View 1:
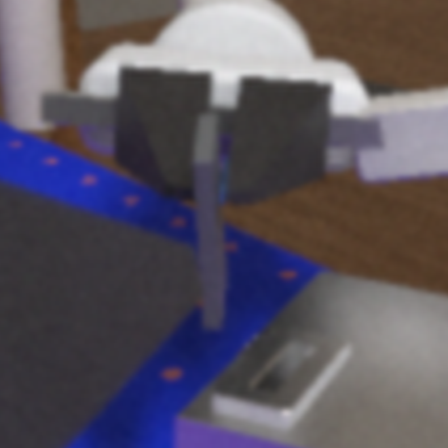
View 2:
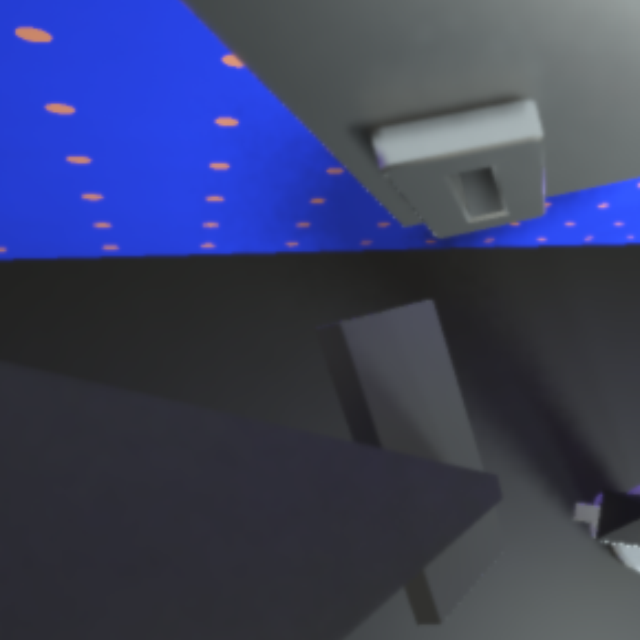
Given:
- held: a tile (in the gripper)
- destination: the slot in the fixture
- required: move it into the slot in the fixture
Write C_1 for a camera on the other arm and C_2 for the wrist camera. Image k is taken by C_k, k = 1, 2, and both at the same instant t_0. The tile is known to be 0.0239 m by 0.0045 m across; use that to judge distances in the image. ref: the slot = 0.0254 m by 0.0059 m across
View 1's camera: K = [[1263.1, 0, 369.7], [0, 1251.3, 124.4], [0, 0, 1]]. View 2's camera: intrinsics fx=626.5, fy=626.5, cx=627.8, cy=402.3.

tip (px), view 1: [215, 301]
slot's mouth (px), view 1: [283, 365]
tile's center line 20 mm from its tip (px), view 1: [211, 235]
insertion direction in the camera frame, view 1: [-0.05, 0.95, 0.31]
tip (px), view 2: [379, 312]
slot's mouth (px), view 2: [480, 198]
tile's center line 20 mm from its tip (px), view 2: [417, 431]
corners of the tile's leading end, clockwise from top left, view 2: [313, 328], [410, 304], [432, 299], [340, 322]
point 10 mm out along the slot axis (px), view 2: [496, 260]
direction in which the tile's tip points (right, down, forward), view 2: [-0.22, -0.95, -0.23]
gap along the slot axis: 14 mm
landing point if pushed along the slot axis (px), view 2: [355, 224]
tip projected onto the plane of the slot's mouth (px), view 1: [214, 349]
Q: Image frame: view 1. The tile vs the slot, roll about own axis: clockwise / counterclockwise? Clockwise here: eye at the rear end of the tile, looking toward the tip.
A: counterclockwise
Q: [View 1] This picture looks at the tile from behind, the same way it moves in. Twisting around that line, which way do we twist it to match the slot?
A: Clockwise.
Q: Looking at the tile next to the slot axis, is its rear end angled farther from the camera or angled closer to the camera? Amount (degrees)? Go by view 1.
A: 9 deg closer
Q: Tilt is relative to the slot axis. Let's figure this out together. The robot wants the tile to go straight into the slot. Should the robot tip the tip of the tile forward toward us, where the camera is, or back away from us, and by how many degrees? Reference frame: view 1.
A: Forward toward us, 9 degrees.
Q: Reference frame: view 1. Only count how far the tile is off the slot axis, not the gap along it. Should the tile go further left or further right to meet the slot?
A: right
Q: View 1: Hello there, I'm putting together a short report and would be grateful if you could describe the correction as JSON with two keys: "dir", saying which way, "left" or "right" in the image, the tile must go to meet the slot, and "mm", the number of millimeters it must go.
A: {"dir": "right", "mm": 18}
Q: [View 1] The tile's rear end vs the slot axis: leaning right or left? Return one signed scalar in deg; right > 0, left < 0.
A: -3
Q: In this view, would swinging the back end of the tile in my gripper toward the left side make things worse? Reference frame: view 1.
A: Yes
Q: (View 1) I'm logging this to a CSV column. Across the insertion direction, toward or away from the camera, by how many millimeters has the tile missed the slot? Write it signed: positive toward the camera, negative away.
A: -8
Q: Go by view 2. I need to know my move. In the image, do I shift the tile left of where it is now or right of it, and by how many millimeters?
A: Right of it, 19 mm
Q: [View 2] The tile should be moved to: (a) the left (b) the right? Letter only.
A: b
